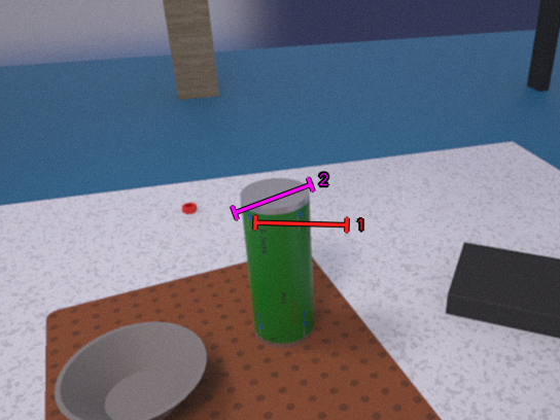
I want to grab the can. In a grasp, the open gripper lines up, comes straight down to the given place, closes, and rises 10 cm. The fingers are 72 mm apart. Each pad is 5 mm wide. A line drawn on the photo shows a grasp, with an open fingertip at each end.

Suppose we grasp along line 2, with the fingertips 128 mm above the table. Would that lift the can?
Yes.
